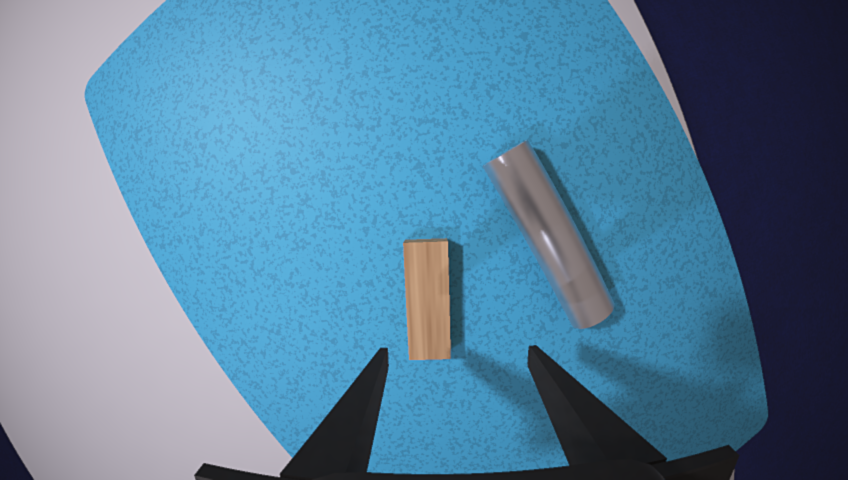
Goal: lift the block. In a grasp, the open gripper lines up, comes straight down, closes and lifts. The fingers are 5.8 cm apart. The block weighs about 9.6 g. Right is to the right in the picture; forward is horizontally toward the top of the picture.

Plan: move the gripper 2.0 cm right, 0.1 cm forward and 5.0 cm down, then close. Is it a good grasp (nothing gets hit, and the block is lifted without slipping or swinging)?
No.
